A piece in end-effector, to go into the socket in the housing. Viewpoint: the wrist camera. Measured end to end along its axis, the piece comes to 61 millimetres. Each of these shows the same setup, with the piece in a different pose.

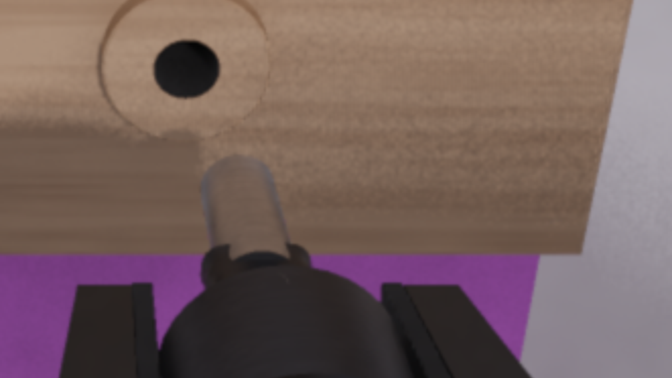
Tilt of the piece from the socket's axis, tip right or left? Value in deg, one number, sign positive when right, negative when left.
-2
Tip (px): x=236, y=185
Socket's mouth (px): x=186, y=69
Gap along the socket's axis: 29.6 mm

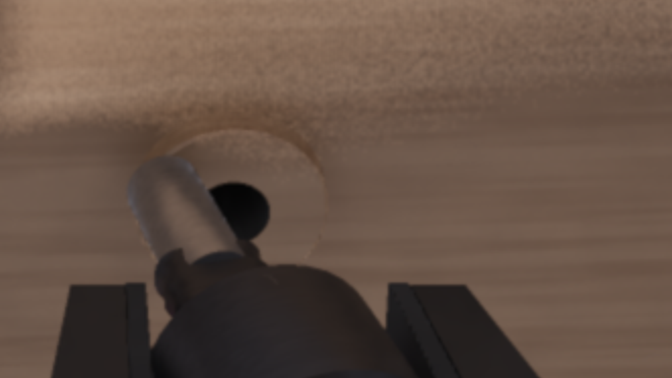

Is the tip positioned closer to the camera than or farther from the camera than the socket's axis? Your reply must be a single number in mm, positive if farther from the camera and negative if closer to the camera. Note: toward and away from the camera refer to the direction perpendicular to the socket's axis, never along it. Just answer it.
-5.7

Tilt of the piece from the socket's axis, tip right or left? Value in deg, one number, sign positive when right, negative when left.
-14
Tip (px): x=161, y=186
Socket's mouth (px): x=232, y=214
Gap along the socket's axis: 1.4 mm

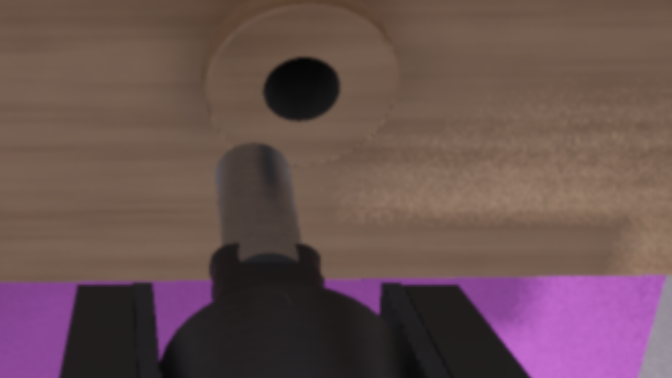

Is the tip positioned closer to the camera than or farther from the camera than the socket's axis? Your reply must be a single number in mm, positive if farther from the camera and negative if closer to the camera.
4.4

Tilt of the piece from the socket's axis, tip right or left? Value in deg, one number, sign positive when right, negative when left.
0
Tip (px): x=252, y=172
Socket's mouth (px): x=301, y=89
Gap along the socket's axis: 8.2 mm

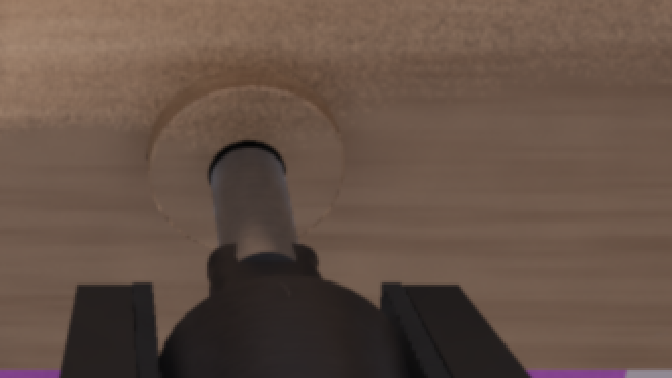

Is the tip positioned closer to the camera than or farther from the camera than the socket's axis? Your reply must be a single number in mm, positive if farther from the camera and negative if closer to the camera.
0.0

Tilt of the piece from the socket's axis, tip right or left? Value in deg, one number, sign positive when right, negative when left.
0
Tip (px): x=247, y=178
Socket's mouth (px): x=247, y=173
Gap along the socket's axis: 1.0 mm

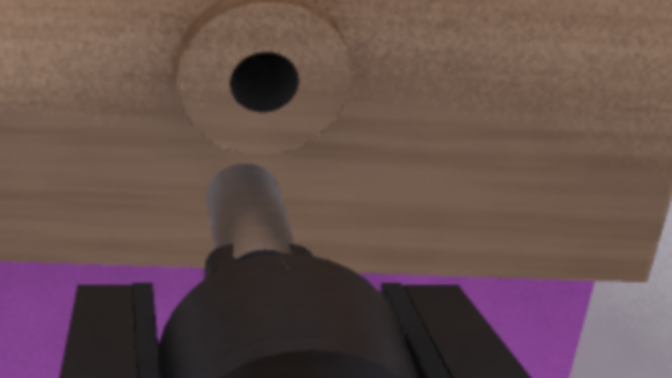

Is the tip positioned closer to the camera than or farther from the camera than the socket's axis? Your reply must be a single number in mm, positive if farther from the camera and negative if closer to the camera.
0.6

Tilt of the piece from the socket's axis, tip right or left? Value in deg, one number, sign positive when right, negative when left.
-2
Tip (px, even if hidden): x=242, y=194
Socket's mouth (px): x=264, y=82
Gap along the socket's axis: 23.9 mm

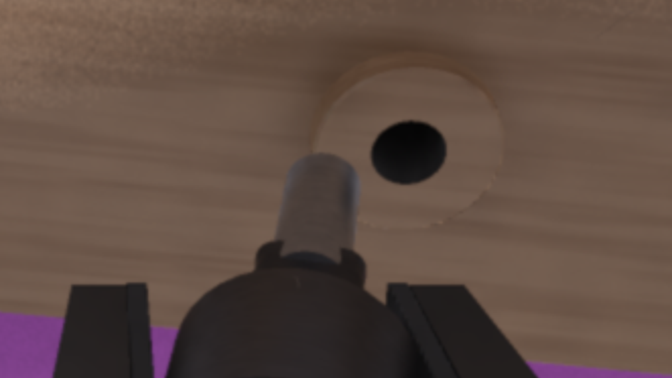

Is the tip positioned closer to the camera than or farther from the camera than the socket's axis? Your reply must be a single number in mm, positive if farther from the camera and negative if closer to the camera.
-3.3

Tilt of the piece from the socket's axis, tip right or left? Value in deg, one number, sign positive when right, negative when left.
9
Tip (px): x=323, y=183
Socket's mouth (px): x=408, y=153
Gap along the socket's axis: 7.9 mm

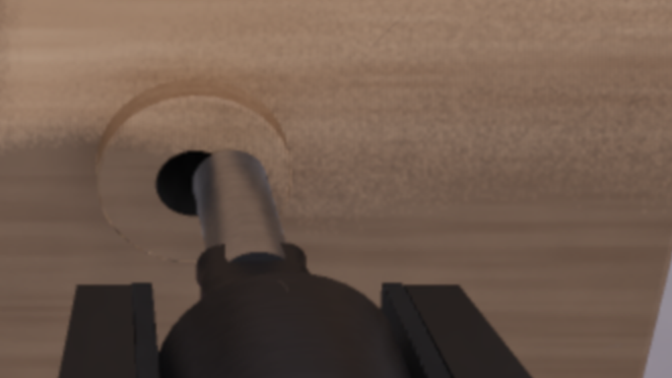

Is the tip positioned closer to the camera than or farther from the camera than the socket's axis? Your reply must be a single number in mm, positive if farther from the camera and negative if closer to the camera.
-0.3

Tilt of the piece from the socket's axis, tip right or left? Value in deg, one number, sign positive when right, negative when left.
-3
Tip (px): x=229, y=180
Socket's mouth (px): x=194, y=183
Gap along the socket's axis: 0.7 mm

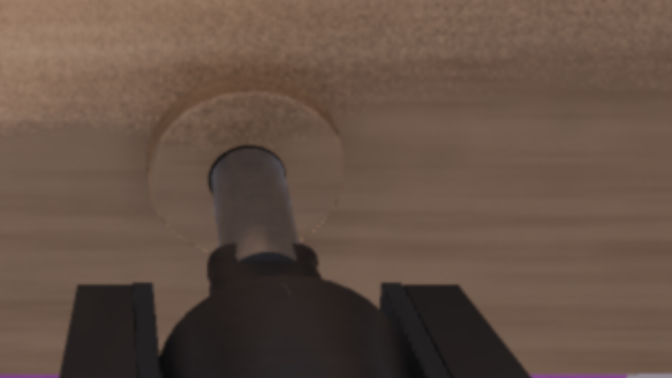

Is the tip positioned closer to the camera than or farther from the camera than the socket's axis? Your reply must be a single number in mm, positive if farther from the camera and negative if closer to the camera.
-0.2

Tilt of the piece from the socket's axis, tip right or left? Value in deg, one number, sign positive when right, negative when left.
0
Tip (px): x=247, y=178
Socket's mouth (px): x=246, y=178
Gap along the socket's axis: 0.2 mm
